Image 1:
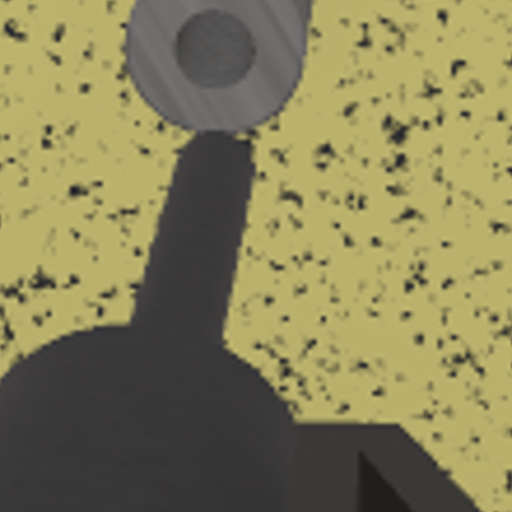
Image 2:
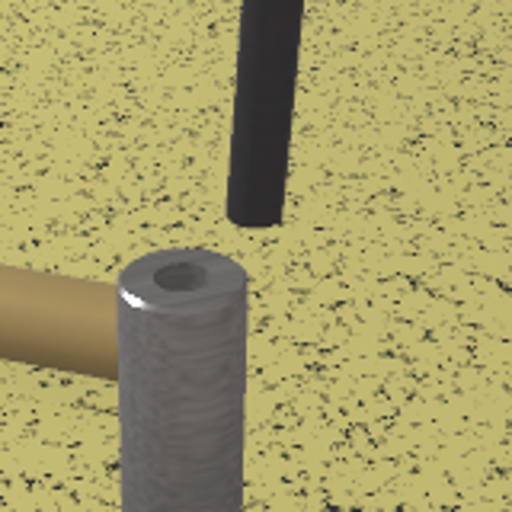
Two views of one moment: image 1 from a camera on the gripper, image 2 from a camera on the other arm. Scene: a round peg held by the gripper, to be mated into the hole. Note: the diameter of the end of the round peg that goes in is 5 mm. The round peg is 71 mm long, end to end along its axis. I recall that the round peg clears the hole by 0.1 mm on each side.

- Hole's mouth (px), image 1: (214, 49)
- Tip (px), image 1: (215, 168)
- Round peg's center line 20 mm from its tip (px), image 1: (187, 284)
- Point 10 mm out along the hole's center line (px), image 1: (203, 86)
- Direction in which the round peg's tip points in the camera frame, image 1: [0.00, -0.40, 0.92]
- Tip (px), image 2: (254, 214)
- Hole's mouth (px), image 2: (182, 277)
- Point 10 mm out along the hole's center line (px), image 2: (182, 171)
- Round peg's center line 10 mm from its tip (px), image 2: (263, 104)
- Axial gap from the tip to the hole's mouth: 6.2 mm
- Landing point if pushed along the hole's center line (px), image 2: (252, 279)
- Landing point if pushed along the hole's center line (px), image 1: (222, 142)
